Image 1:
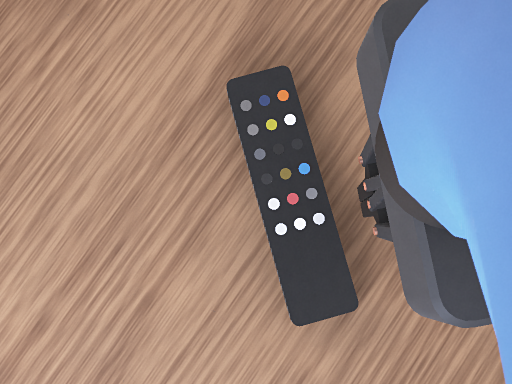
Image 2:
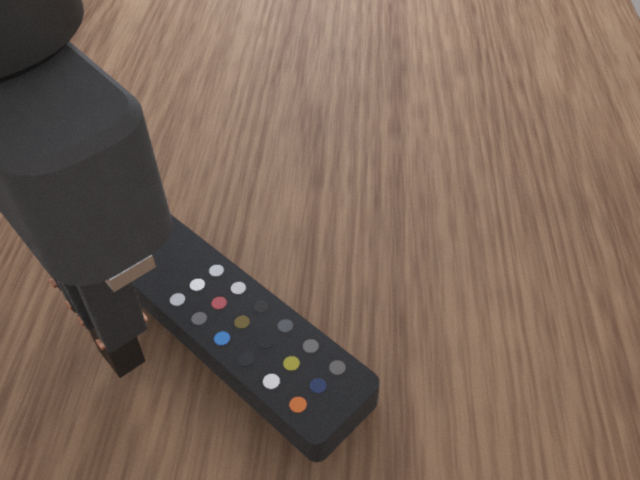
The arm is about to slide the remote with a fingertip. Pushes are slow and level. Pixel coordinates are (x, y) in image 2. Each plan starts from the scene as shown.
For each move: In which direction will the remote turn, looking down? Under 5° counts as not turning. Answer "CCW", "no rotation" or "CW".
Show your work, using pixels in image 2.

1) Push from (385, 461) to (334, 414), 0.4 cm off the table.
Center of mass: (227, 318)
Looking along the push, its line passes 0.2 cm right of the center of mass.
That leaves almost no lever to turn it.
Answer: no rotation

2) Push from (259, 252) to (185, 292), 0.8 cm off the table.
Center of mass: (227, 318)
Looking along the push, its line passes 2.6 cm right of the center of mass.
Pushing on the right turns it counterclockwise.
Answer: CCW

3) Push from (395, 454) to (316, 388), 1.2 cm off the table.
Center of mass: (227, 318)
Looking along the push, its line passes 0.1 cm right of the center of mass.
That leaves almost no lever to turn it.
Answer: no rotation
